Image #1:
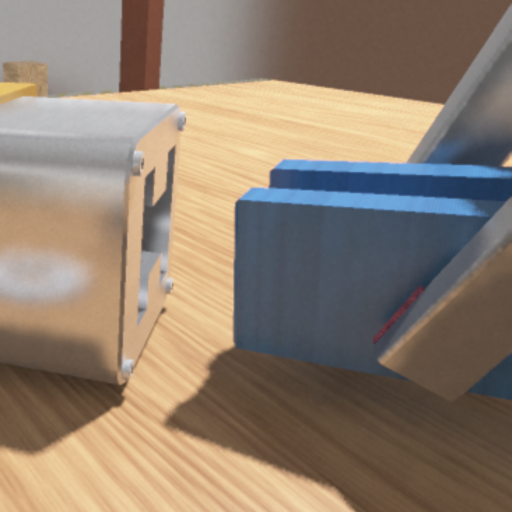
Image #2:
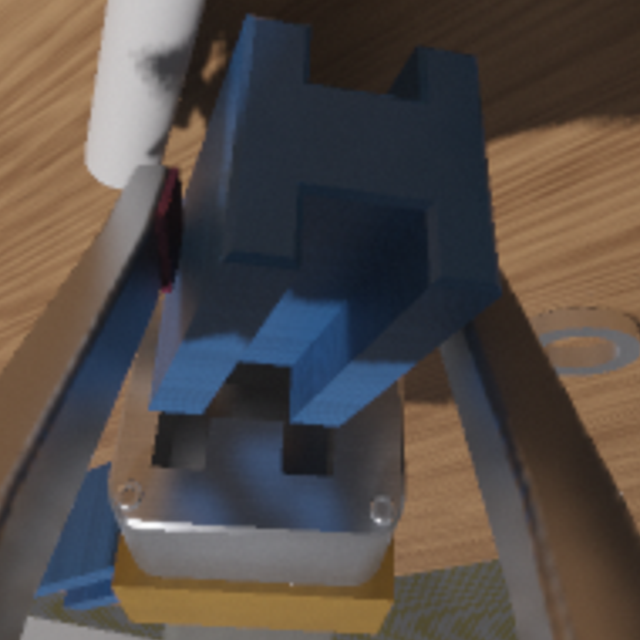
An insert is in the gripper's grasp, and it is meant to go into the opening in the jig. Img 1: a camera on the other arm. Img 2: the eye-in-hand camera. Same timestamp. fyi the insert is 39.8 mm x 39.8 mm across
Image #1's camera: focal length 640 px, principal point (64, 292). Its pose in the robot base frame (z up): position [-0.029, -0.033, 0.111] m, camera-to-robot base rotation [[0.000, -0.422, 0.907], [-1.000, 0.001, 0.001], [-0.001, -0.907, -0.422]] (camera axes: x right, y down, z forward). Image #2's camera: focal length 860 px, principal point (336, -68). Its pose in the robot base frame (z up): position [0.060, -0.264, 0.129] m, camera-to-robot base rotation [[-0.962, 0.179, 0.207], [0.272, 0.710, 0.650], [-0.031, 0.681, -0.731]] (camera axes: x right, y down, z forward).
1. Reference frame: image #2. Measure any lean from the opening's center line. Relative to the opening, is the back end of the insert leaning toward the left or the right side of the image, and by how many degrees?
Toward the right side, 11.8 degrees
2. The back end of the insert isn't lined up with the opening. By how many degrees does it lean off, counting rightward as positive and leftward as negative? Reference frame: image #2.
+11.8°
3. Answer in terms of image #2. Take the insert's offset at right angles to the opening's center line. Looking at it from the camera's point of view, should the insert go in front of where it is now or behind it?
front
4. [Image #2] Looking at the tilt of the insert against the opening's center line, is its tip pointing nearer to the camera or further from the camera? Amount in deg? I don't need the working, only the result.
6.5° further
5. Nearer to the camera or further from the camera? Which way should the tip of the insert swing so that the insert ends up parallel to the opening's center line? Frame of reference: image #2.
nearer
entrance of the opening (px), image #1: (157, 231)
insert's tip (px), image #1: (256, 249)
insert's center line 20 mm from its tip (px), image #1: (334, 257)
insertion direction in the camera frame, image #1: [-0.94, -0.14, 0.30]
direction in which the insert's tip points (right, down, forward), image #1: [-0.85, -0.14, 0.51]
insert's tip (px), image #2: (252, 318)
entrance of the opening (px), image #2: (251, 374)
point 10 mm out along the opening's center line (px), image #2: (251, 358)
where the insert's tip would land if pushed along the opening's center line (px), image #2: (252, 366)
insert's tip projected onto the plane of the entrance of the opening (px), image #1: (156, 237)
